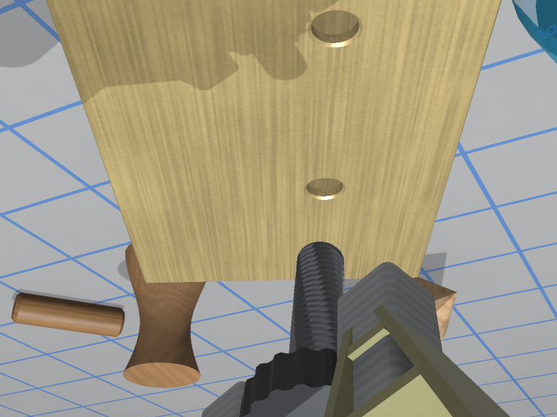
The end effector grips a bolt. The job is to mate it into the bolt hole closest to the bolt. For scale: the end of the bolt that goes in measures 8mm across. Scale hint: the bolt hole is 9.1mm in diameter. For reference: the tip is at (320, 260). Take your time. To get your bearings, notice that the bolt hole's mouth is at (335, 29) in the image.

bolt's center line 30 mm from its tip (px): (315, 390)
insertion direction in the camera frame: [-0.02, -0.84, 0.54]
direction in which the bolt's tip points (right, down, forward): [0.06, -0.49, 0.87]
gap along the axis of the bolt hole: 45 mm

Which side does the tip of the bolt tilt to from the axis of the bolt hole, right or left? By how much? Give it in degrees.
right, 2 deg

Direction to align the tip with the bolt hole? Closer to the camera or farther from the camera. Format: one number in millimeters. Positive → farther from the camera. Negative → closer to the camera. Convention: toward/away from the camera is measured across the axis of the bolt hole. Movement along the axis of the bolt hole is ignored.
-7

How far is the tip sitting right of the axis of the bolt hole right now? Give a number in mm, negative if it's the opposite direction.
-5

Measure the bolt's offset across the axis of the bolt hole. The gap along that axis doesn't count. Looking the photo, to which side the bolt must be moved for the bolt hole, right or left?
Right

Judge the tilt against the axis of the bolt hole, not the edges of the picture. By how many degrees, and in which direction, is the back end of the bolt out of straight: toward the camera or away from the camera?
28°, toward the camera
